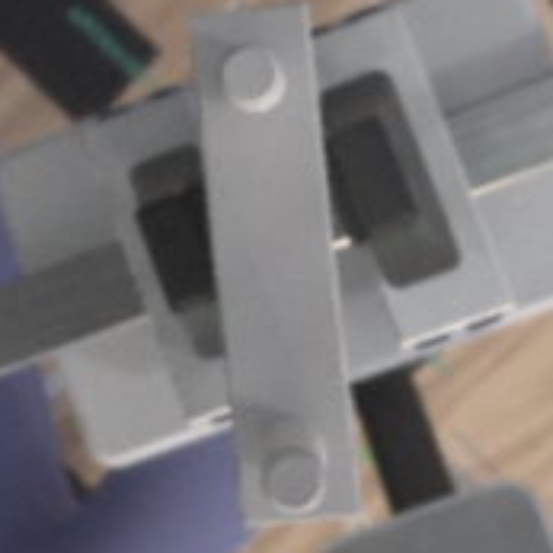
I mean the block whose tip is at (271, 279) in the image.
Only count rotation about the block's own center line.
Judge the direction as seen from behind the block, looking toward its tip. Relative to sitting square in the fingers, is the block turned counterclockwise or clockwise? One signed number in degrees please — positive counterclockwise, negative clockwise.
+15
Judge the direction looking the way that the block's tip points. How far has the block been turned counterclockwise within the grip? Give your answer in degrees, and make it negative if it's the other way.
+15
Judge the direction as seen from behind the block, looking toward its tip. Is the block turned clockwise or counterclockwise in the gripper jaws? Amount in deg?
counterclockwise, 15°
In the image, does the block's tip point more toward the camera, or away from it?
toward
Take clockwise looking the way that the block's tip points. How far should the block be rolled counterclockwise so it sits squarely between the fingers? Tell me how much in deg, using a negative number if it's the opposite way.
-15
